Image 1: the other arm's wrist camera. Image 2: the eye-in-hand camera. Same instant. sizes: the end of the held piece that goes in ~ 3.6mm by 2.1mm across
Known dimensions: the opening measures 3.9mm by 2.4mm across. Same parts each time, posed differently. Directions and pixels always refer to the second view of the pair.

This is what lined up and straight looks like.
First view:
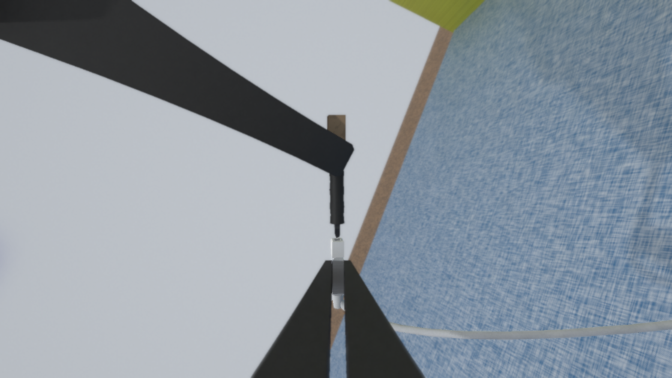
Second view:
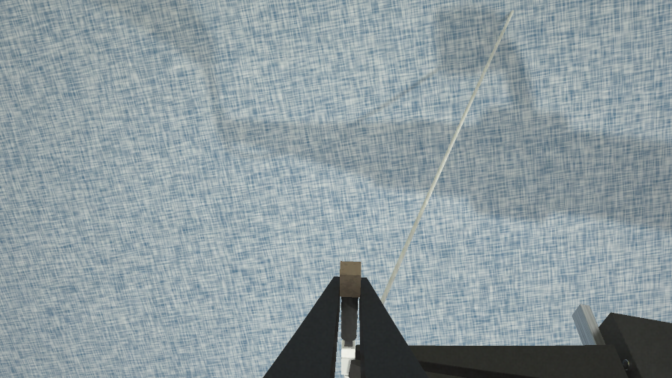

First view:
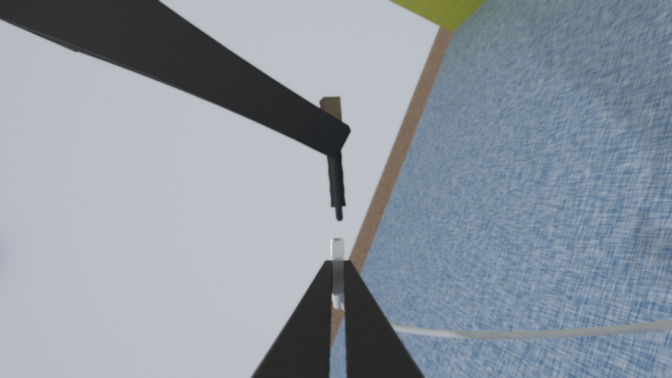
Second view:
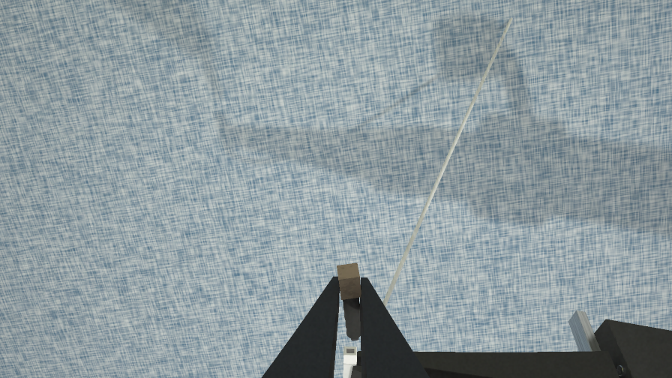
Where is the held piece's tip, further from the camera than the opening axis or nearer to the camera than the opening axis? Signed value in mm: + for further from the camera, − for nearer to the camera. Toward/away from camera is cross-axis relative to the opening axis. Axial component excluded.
+0.9

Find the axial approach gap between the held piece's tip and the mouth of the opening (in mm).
8.4 mm

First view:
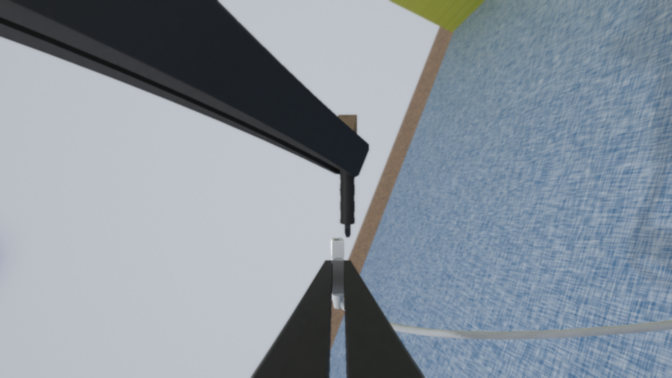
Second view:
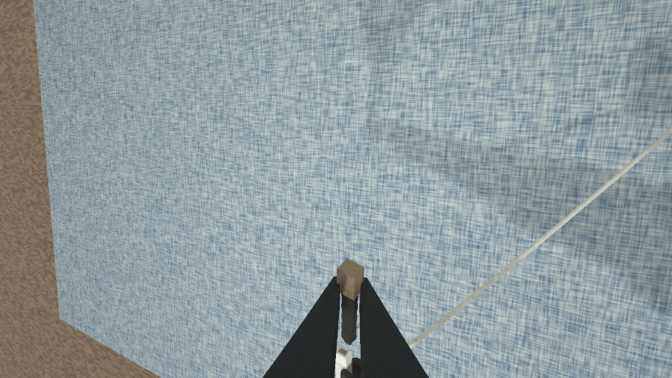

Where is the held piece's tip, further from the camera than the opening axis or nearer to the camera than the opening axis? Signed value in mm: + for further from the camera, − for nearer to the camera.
+3.4

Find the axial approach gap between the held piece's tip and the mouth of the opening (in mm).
1.2 mm
